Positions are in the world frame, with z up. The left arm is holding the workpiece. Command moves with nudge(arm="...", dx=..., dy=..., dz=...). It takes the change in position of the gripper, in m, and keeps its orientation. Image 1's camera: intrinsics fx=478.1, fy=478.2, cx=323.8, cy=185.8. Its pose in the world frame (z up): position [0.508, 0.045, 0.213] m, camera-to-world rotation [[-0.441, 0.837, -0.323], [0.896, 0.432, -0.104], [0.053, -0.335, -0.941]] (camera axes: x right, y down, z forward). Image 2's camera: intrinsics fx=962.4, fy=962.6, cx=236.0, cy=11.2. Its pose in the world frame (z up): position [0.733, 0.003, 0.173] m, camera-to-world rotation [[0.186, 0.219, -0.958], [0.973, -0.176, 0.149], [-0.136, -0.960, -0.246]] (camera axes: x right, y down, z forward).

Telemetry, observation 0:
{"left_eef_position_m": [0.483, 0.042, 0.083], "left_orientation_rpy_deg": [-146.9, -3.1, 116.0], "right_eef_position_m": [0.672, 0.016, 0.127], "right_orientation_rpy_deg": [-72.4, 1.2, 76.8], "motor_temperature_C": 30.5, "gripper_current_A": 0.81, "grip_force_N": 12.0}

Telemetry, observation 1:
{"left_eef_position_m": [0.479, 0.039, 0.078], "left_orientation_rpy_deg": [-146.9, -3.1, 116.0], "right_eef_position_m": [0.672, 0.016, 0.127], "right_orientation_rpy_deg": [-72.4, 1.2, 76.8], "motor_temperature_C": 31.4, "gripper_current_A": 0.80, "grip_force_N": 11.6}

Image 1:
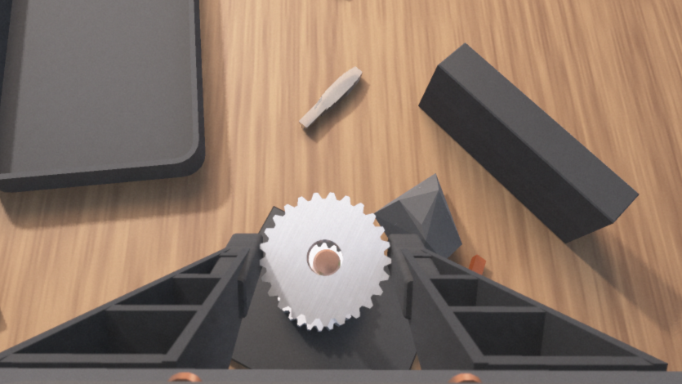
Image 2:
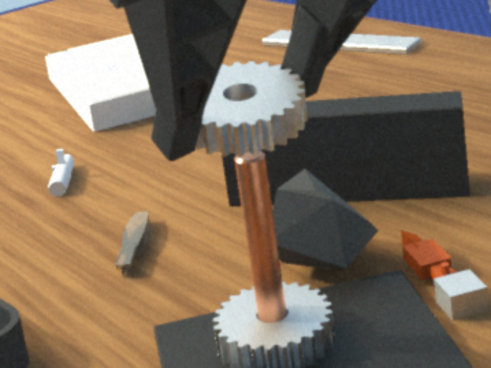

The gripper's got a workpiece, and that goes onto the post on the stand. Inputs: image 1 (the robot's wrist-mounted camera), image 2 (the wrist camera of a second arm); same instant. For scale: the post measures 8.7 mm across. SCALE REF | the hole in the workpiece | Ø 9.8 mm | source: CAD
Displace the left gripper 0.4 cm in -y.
nudge(arm="left", dx=0.000, dy=-0.004, dz=0.000)

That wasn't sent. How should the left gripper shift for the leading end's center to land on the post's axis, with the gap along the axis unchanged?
nudge(arm="left", dx=-0.001, dy=0.000, dz=0.000)

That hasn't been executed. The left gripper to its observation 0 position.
nudge(arm="left", dx=0.004, dy=0.003, dz=0.005)
